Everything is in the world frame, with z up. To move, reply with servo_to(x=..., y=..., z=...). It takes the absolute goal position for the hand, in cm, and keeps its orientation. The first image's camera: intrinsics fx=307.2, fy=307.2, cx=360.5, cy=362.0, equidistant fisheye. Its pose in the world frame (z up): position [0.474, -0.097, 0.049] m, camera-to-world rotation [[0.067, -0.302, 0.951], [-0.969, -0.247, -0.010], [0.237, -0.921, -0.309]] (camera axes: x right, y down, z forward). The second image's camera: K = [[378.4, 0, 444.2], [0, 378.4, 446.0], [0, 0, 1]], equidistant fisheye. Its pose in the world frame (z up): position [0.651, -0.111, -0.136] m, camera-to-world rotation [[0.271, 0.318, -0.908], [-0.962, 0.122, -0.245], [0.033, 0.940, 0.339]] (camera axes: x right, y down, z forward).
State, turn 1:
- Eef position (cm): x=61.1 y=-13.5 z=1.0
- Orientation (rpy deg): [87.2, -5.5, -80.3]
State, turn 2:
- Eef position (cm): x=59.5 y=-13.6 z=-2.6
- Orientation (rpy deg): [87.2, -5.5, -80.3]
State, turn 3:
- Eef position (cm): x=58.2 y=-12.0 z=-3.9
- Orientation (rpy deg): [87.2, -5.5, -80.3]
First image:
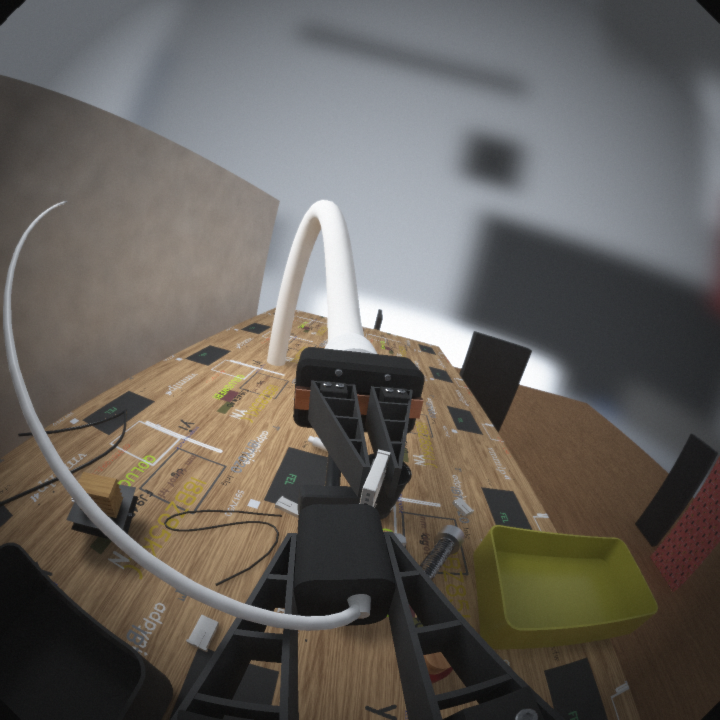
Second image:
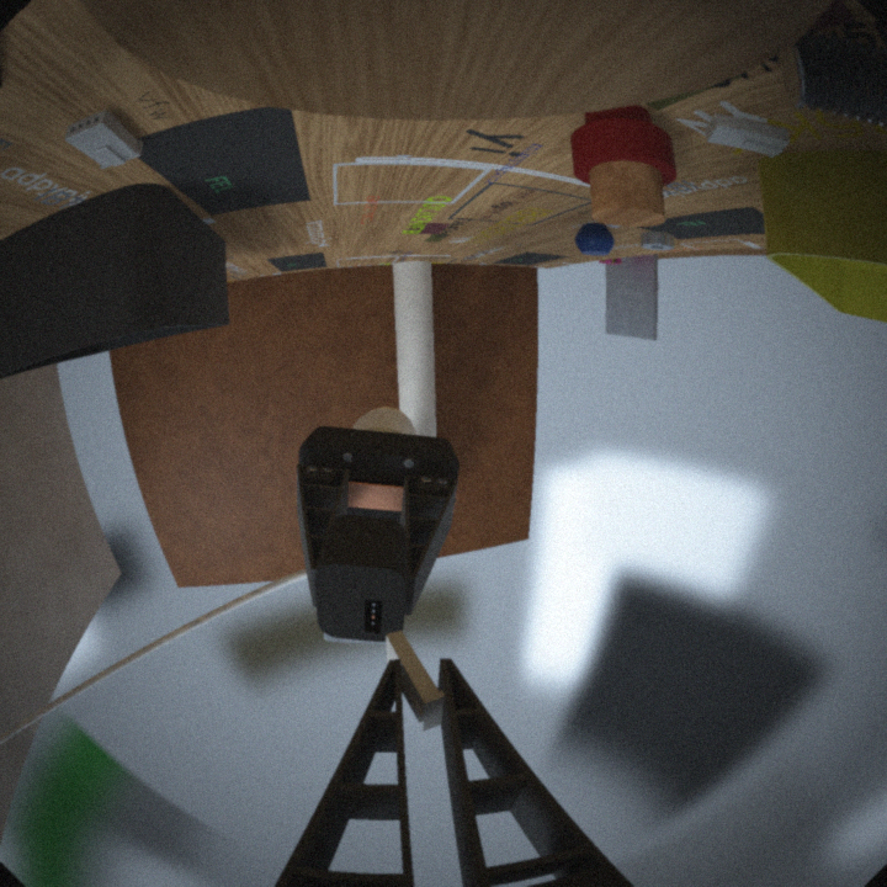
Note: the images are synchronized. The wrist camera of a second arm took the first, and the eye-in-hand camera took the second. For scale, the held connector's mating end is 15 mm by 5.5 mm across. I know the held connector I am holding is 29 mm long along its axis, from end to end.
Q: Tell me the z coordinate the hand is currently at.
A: -3.9 cm
